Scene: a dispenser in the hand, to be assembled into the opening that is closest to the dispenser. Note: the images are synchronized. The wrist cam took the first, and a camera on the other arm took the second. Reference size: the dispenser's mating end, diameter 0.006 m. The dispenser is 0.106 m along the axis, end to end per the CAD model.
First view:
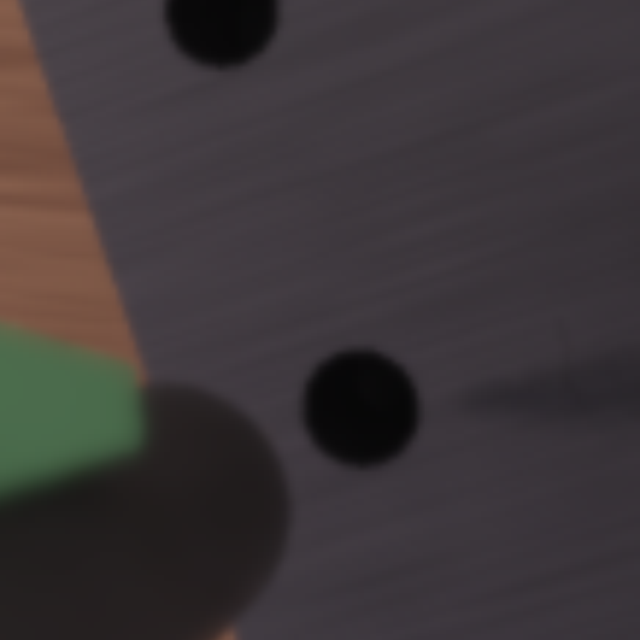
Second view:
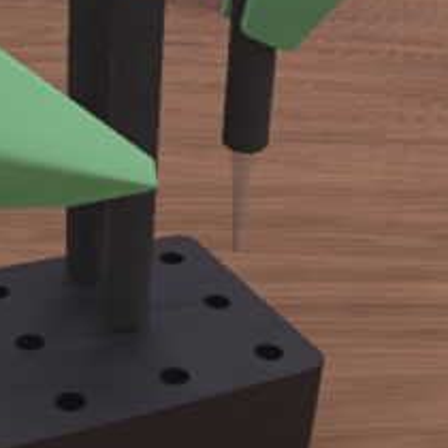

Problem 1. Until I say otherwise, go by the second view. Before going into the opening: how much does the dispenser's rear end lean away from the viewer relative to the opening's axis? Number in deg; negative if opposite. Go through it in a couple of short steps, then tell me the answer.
If it were straight, the dispenser would be seen about 63° from end-on
It's seen about 63° from end-on
Its rear end leans 63 - 63 = 0°
So: 0

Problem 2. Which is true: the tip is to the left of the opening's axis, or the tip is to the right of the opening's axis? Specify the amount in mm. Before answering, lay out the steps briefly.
Tip at (235, 250), opening at (216, 301)
Gap along the axis ≈ 13.8 mm
Pushed straight in, it lands at (230, 300)
Its miss has a component of 13.8 px to the right
Scale that way ≈ 4.1 px/mm
Offset = 13.8 / 4.1 = 3.4 mm
So: 3.4 mm right
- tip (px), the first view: (262, 438)
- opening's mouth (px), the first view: (360, 408)
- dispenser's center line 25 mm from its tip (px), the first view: (177, 500)
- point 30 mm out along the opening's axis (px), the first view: (286, 470)
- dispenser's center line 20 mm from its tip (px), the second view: (242, 173)
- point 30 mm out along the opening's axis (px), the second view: (226, 189)
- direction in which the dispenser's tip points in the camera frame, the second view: [-0.03, 0.89, 0.45]
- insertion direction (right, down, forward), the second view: [-0.03, 0.89, 0.45]
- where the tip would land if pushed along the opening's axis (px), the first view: (298, 413)
